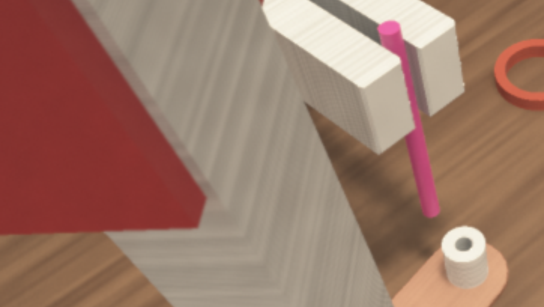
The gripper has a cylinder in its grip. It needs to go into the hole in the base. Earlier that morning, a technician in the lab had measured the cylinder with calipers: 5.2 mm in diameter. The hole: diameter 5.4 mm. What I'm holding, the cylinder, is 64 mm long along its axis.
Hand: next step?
Tilt the cylinder's upper end 2° toward the viewer, pivoting on its tip. Move the cylinder 7.8 mm to the right and 8.5 mm toward the viewer. Then guide it straight in.
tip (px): (431, 210)
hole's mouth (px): (463, 243)
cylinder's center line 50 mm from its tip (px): (400, 75)
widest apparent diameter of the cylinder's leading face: 17 px
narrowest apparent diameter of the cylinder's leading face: 13 px
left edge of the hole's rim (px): (454, 244)
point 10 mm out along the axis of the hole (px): (460, 222)
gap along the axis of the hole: 7.1 mm
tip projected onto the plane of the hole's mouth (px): (434, 225)
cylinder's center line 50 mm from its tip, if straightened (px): (406, 80)
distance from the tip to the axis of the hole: 11.5 mm
